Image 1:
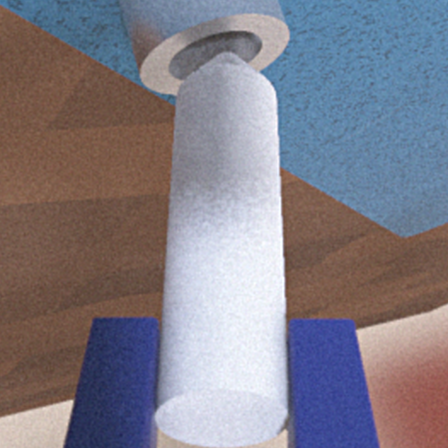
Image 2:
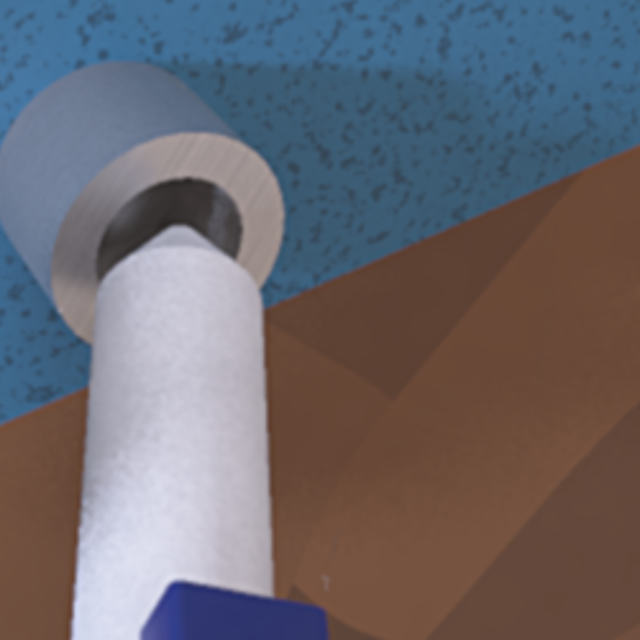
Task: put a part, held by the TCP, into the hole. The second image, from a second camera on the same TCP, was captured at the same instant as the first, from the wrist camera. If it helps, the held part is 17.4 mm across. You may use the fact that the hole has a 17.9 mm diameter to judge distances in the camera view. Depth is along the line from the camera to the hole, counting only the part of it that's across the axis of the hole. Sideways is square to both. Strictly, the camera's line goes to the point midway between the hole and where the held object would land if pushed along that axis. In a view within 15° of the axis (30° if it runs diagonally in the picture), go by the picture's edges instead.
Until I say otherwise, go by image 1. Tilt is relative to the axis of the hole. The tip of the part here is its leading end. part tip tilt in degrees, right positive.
13
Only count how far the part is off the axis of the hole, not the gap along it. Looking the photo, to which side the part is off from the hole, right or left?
Right
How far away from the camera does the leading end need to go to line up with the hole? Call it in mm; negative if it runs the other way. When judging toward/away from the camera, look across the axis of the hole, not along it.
-0.4
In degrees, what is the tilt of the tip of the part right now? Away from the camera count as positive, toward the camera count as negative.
+24°
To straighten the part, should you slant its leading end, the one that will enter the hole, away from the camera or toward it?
toward
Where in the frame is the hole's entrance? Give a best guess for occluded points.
(215, 57)
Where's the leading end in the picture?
(226, 60)
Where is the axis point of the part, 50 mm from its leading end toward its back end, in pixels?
(224, 298)
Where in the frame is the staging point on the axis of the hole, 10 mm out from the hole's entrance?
(231, 105)
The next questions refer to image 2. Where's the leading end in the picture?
(179, 239)
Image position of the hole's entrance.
(170, 249)
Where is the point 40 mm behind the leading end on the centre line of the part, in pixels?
(175, 537)
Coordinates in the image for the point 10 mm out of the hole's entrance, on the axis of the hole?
(209, 295)
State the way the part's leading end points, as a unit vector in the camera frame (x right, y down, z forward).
[0.00, -0.75, 0.66]
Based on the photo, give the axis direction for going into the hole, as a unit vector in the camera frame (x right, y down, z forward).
[-0.43, -0.56, 0.71]
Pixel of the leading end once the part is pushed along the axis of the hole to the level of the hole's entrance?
(175, 235)
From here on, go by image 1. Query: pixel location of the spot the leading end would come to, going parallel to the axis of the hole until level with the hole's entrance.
(225, 55)
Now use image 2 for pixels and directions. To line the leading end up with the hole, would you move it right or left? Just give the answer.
left
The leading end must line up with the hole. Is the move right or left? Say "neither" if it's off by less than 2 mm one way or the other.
neither
